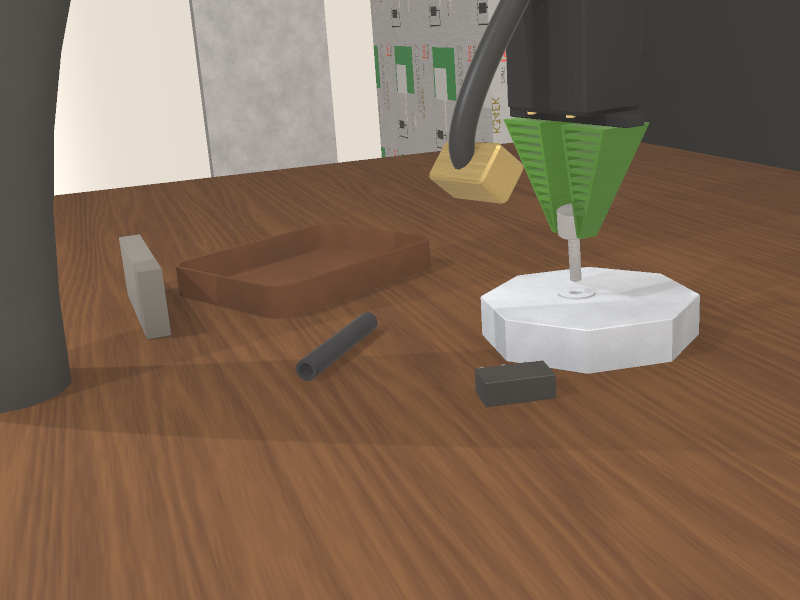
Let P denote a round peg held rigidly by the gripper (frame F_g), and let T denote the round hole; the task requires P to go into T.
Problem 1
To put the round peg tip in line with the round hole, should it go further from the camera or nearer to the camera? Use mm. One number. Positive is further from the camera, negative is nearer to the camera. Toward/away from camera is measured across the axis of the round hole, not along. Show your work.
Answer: Bottom at (575, 278), round hole at (576, 292)
Gap along the axis ≈ 8.3 mm
Pushed straight in, it lands at (576, 292)
Its miss has a component of 0.1 px nearer to the camera
Scale that way ≈ 0.48 px/mm
Offset = 0.1 / 0.48 = 0.2 mm
Answer: 0.2
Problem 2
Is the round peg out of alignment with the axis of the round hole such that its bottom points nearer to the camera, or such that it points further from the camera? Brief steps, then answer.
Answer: If it were straight, the round peg would be seen about 74° from end-on
It's seen about 60° from end-on
Its tail end leans 74 - 60 = 14° nearer to the camera, so its bottom points further from the camera
Answer: further
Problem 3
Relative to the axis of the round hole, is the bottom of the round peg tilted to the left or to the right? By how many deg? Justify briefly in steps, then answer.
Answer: Bottom at (575, 278)
30 mm back along its center line: (573, 234)
If it were straight, that would be at (575, 229)
The difference has a component of 1.7 px to the left
At about 1.74 px/mm, that's 1.7 / 1.74 = 1.0 mm
Its tail end leans asin(1.0 / 30) = 2° that way, so its bottom points to the right
Answer: right, 2°
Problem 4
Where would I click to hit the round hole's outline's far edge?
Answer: (576, 290)
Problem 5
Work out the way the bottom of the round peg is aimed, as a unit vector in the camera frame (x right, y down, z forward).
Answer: [0.13, 0.85, 0.50]
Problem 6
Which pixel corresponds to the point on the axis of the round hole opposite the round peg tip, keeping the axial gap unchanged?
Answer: (576, 278)
